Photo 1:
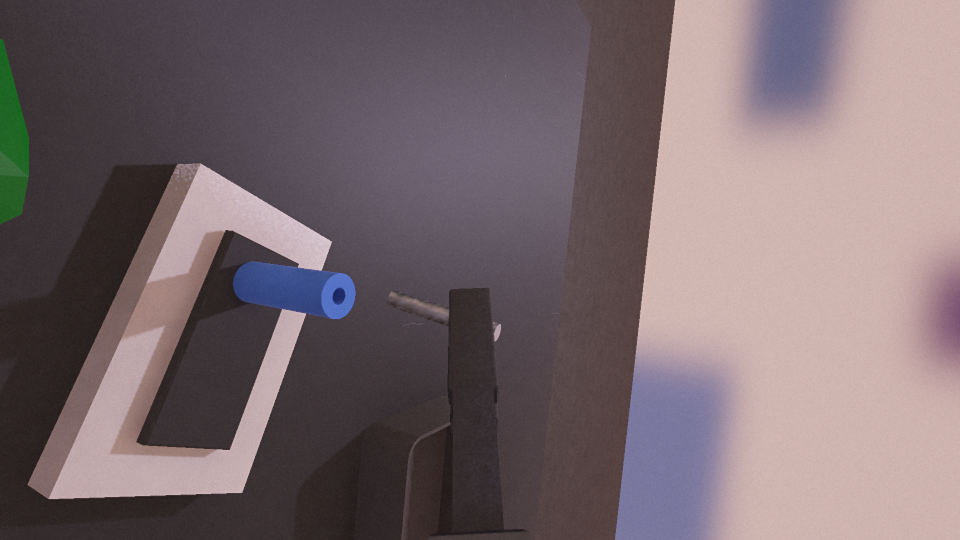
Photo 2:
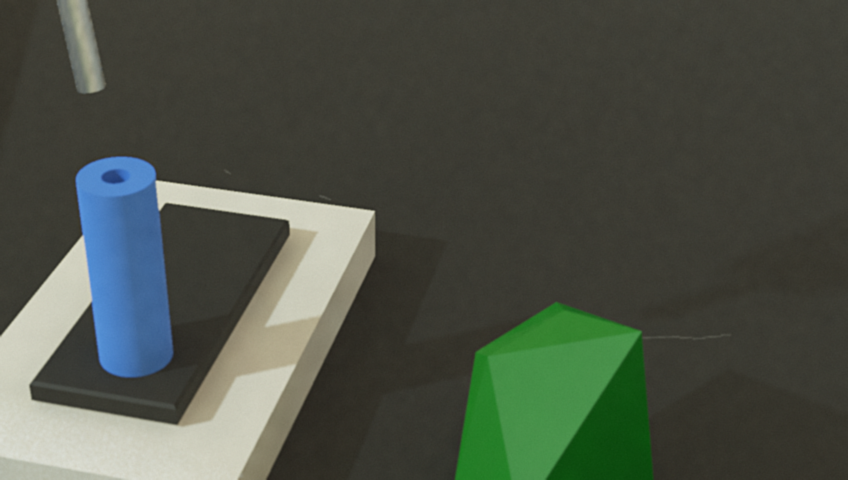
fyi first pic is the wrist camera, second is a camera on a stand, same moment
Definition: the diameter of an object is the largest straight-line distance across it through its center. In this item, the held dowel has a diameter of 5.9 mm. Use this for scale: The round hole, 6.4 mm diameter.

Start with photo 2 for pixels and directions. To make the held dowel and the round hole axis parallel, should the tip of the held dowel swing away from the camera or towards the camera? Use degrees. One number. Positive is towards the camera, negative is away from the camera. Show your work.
If it were straight, the held dowel would be seen about 64° from end-on
It's seen about 73° from end-on
Its back end leans 73 - 64 = 9° away from the camera, so its tip points towards the camera
Answer: -9
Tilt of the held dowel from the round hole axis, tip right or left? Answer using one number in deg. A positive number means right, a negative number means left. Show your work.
Tip at [91, 88]
10 mm back along its center line: [81, 42]
If it were straight, that would be at [86, 44]
The difference has a component of 4.7 px left
At about 5.02 px/mm, that's 4.7 / 5.02 = 0.9 mm
Its back end leans asin(0.9 / 10) = 5° that way, so its tip points right
Answer: 5
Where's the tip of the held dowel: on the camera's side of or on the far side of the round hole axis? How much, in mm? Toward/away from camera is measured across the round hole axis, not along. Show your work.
Photo 2: tip at [91, 88], round hole at [115, 176]
Photo 1: tip at [392, 298], round hole at [339, 296]
Let g be the gap along the axis, d the offset away from photo 2's camera, and s the offset to the right in photo 2
s ≈ -2.9 mm
In photo 2 it looks 18.6 mm out along the axis: 0.87 g + 0.5 d = 18.6
In photo 1 it looks -2.2 mm across the axis (down is positive): 0.96 d + 0.27 s = -2.2
Solving: g = 22.2 mm, d = -1.5 mm
Answer: camera's side, 1.5 mm
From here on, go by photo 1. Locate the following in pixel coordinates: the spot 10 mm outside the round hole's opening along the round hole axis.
[359, 299]
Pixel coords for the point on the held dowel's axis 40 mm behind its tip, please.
[496, 332]
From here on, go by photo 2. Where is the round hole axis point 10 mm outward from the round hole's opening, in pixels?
[111, 135]
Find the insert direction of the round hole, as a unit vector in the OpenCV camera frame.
[-0.01, 0.84, 0.54]
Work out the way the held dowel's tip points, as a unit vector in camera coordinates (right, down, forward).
[0.12, 0.90, 0.41]
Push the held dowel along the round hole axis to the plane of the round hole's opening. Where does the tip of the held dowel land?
[102, 181]
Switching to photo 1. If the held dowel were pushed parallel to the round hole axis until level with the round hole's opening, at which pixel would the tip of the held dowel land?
[344, 291]
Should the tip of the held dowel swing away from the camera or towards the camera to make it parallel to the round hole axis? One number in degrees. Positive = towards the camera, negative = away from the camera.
-8
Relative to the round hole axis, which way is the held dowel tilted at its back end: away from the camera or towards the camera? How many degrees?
away, 8°
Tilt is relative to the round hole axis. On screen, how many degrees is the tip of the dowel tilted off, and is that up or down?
8°, up
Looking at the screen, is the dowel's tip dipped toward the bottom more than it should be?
No
